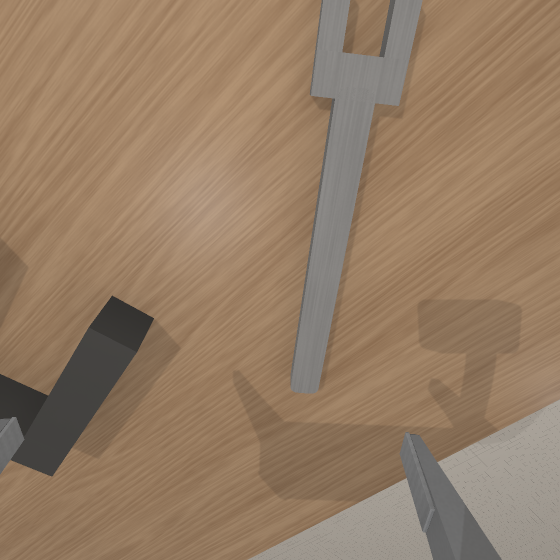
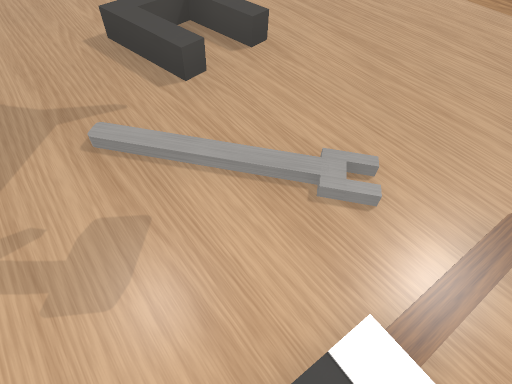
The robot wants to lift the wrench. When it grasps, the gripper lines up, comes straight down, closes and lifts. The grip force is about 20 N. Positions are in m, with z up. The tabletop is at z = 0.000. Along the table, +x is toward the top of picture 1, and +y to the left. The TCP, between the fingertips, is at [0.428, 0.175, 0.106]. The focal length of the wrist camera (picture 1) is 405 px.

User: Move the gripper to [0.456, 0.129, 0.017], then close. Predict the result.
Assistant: The fingers miss it, and close on air.

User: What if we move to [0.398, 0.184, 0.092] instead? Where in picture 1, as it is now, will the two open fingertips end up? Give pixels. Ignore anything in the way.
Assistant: [43, 456] and [352, 468]

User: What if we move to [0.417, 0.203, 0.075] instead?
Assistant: [1, 380] and [298, 392]

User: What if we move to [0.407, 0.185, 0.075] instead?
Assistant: [58, 401] and [345, 413]
